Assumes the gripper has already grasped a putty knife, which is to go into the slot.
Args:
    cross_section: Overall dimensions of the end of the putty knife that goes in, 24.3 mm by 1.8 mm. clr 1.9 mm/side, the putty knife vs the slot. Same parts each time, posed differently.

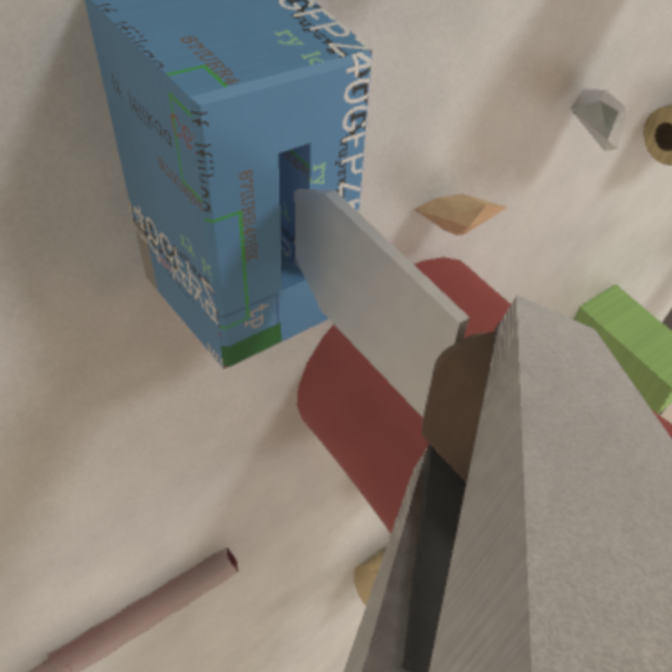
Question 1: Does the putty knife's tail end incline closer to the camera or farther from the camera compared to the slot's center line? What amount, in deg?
0 degrees
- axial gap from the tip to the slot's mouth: 1 mm

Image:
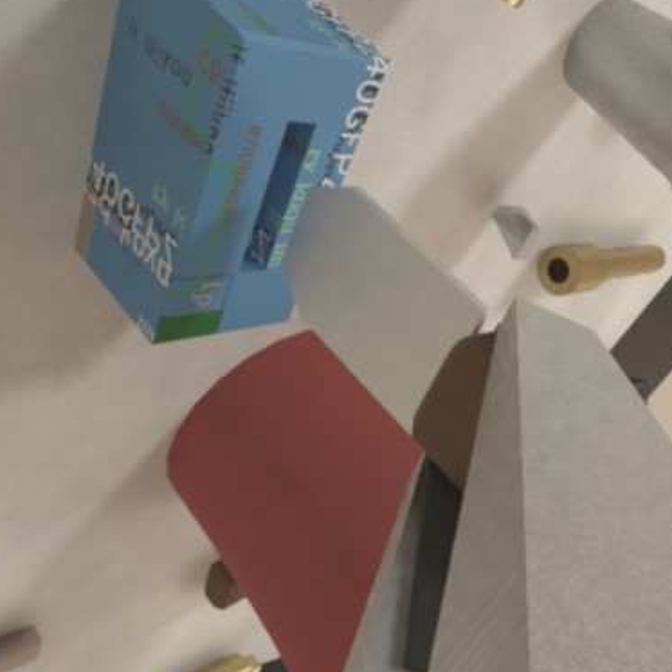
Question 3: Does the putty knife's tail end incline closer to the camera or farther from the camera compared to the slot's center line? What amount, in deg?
0 degrees
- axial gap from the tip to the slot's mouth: 6 mm

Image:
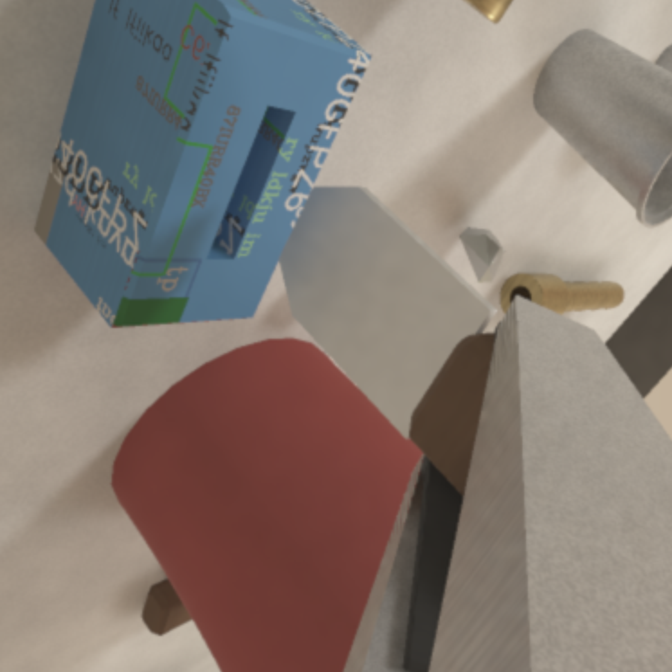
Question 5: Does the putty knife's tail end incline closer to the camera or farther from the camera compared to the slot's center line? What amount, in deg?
0 degrees
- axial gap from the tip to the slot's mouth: 10 mm

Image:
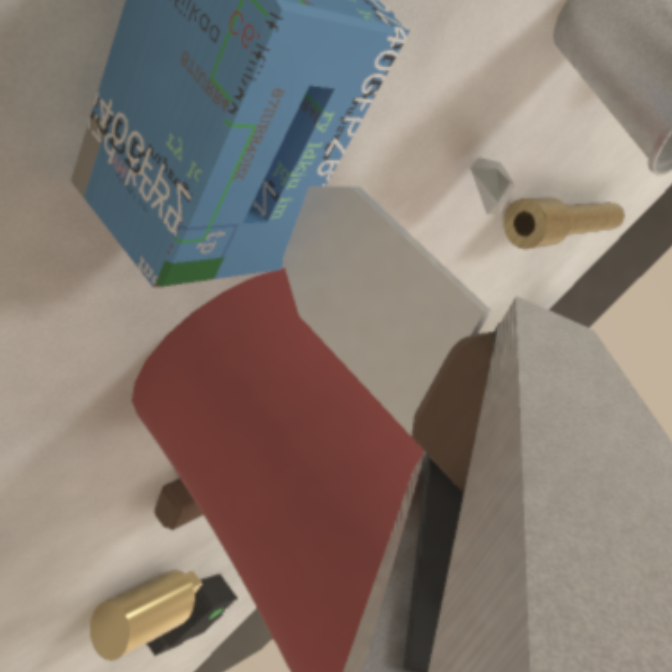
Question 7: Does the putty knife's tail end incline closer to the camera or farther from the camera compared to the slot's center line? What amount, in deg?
closer, 8 degrees
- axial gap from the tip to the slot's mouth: 12 mm

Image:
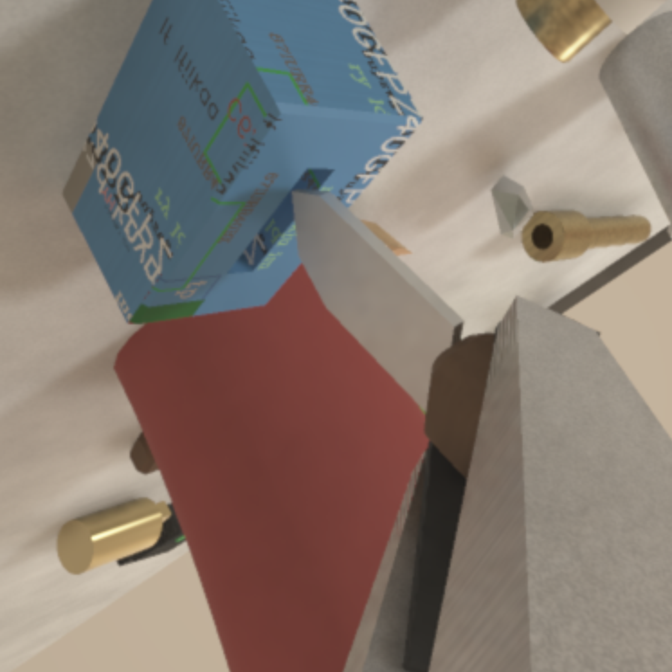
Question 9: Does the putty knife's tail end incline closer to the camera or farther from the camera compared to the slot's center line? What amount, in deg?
closer, 14 degrees
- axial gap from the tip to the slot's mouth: 2 mm

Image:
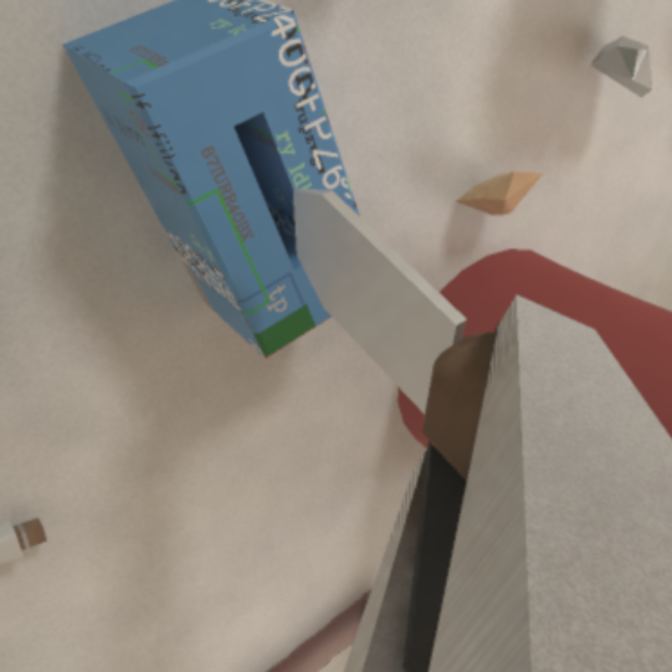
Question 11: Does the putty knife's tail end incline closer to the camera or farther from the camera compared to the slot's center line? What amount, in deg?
farther, 16 degrees
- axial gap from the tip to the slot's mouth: 12 mm

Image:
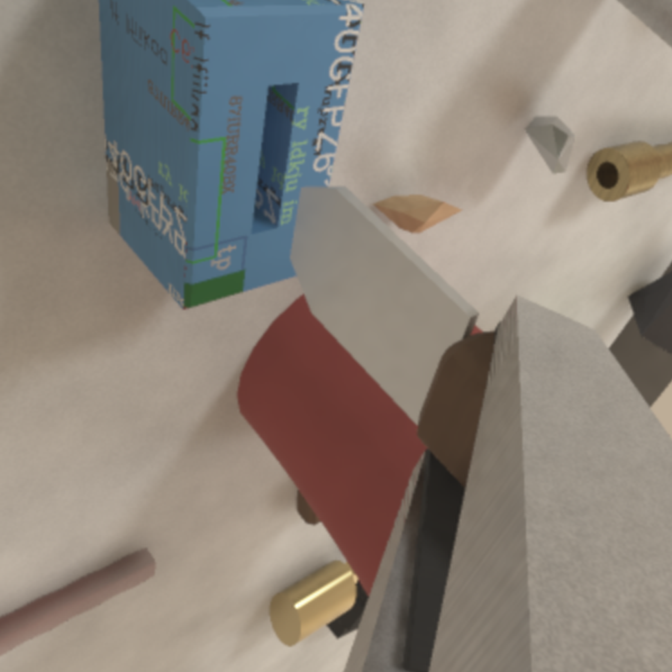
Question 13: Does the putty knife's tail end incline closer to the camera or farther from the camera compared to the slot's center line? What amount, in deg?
0 degrees
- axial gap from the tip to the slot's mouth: 13 mm

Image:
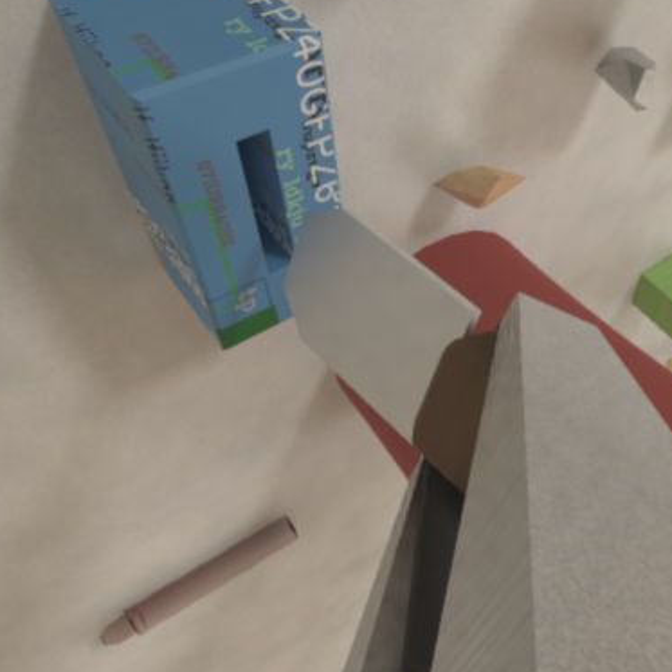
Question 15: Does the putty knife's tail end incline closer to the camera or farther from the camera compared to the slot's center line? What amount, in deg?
closer, 2 degrees
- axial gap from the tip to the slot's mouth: 7 mm
